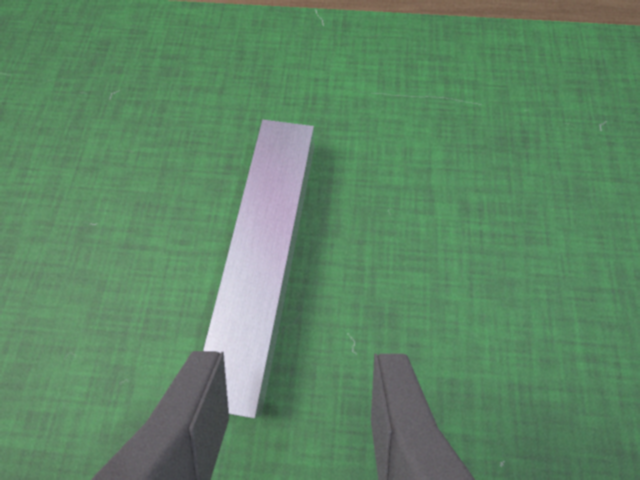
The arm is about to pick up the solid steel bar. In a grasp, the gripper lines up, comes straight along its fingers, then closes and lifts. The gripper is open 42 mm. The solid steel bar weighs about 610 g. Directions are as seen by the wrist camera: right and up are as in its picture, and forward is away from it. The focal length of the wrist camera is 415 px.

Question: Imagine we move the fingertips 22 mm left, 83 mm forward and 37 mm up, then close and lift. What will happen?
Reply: It's held firmly, and lifts cleanly.

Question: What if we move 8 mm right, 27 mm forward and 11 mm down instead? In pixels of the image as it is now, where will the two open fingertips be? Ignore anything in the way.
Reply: (266, 389) and (384, 391)

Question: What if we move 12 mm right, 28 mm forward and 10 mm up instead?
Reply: (278, 329) and (396, 330)
